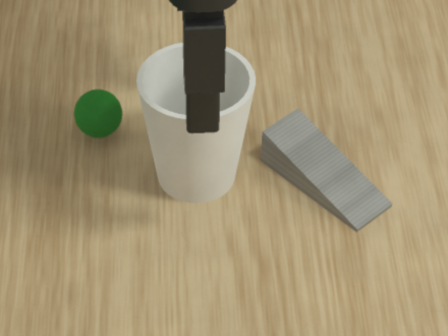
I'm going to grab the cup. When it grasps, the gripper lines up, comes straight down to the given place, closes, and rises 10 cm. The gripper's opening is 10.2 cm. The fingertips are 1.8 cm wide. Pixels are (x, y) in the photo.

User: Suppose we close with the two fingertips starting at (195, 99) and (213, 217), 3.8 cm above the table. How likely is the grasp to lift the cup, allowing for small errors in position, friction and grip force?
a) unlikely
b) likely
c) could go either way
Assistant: a
